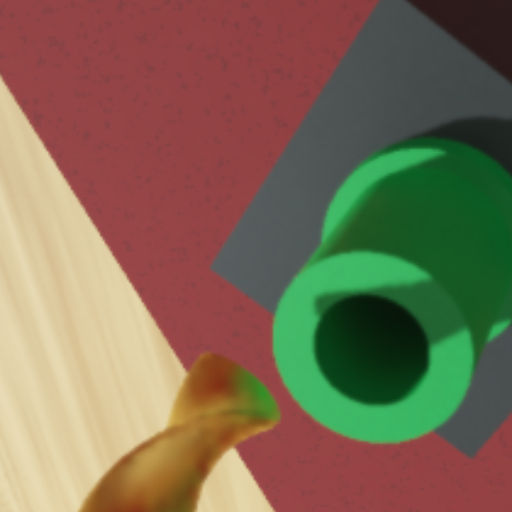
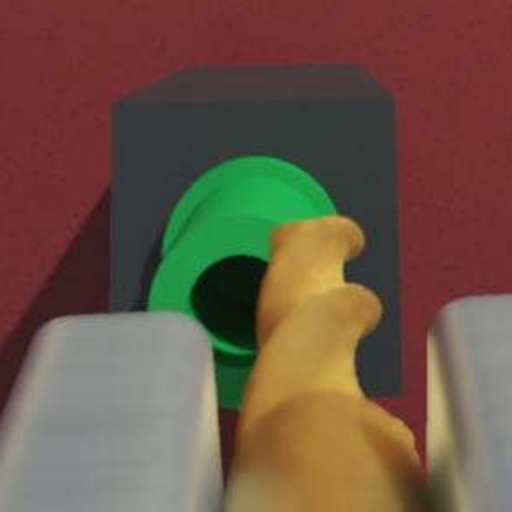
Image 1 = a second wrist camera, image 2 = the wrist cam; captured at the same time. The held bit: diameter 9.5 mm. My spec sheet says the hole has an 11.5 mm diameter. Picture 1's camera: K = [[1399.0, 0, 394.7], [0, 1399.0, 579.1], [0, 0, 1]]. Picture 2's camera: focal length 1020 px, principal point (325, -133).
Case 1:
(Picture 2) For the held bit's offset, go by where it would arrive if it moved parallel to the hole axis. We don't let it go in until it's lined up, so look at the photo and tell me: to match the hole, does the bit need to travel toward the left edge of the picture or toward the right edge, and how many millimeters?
Toward the left edge, 8 mm

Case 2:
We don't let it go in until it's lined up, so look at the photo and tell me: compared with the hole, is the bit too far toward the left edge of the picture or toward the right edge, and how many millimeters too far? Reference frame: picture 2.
Toward the right edge, 8 mm

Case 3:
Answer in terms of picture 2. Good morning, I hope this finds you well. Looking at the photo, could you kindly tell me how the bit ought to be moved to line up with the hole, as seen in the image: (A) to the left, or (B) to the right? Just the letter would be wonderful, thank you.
A

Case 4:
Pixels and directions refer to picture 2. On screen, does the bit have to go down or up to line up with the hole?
Down
